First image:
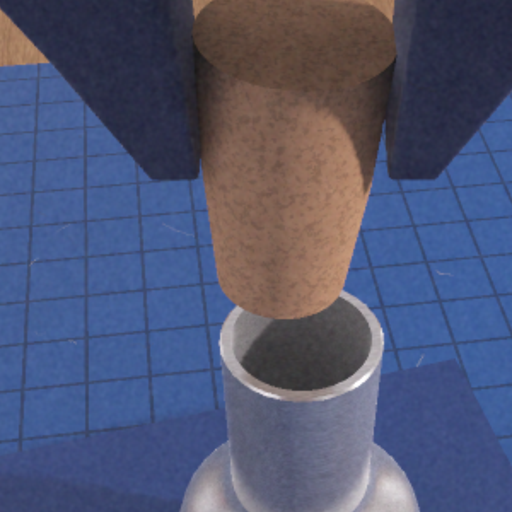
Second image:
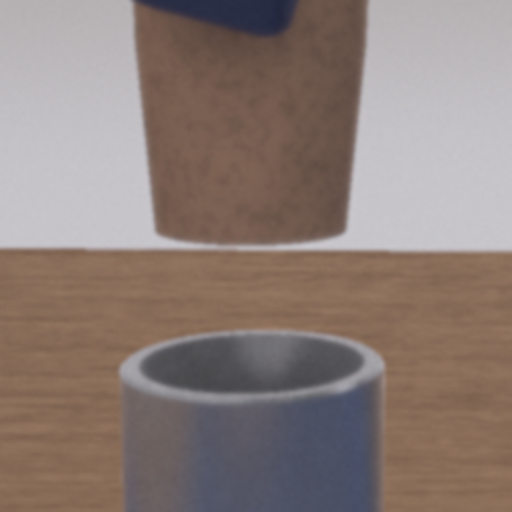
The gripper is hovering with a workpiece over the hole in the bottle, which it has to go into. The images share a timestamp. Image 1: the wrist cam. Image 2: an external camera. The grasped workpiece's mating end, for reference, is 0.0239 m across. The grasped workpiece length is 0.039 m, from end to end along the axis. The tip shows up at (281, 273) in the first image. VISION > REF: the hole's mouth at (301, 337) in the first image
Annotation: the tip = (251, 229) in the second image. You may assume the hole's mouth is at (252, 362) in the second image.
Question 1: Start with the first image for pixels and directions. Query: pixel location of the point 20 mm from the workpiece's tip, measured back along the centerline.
(287, 166)

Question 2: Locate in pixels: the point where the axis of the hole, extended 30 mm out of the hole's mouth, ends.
(303, 193)

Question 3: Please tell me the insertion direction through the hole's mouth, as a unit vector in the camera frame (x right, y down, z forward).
[0.00, 0.61, 0.79]

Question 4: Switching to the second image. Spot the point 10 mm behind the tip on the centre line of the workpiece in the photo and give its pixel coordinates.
(251, 135)

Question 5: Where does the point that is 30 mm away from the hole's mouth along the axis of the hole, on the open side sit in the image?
(248, 87)

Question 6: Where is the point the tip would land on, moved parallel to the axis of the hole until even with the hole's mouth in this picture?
(253, 371)

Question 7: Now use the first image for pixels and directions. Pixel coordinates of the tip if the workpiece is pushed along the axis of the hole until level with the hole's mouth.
(282, 341)

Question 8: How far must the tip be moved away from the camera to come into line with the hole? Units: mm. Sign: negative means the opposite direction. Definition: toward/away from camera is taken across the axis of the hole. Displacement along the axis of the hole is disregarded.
+1.0

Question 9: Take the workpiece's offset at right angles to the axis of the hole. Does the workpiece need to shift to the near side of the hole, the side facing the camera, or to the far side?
far

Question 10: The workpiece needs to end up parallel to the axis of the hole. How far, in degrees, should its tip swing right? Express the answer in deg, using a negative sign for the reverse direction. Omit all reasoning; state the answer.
+3.3

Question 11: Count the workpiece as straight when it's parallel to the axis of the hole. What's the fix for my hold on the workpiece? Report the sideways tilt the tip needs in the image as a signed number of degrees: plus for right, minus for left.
3.3°

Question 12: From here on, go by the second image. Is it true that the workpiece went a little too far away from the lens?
No

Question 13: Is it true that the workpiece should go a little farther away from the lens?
Yes
